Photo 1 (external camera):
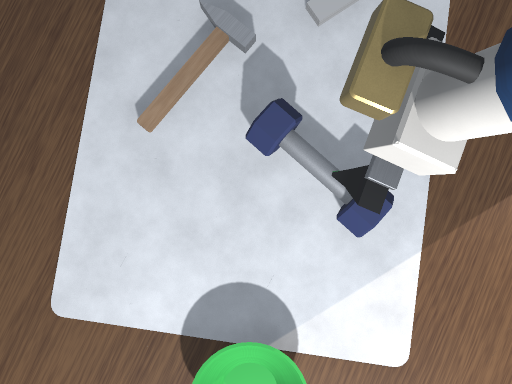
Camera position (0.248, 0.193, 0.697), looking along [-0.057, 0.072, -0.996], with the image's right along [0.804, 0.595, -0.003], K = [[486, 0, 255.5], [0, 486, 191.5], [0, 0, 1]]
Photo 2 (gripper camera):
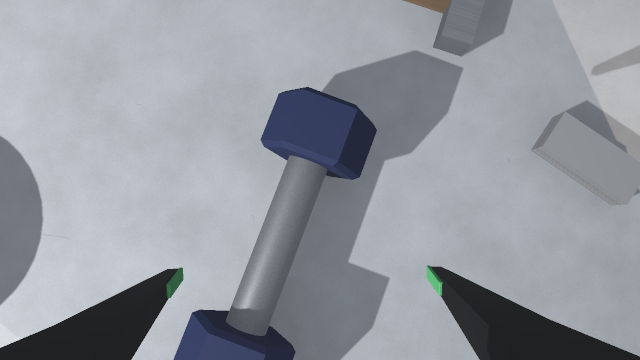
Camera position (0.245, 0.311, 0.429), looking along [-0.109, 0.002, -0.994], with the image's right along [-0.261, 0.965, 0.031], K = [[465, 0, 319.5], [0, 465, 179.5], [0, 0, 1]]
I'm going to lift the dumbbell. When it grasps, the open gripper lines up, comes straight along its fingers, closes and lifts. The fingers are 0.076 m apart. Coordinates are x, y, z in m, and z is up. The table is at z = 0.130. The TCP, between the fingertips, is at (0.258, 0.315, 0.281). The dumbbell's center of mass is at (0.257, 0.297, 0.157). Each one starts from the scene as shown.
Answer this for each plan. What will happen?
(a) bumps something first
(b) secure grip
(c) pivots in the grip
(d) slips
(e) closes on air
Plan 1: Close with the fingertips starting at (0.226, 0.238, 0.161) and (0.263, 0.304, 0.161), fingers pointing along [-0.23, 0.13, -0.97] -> a
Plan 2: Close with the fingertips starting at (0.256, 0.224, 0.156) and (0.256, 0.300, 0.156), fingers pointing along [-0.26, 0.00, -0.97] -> a
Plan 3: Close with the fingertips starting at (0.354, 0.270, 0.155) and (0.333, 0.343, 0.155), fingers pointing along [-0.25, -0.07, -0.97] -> d
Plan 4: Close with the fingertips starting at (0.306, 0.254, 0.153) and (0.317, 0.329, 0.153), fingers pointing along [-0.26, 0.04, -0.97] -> c
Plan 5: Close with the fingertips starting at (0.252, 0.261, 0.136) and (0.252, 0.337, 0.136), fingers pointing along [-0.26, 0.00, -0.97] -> b
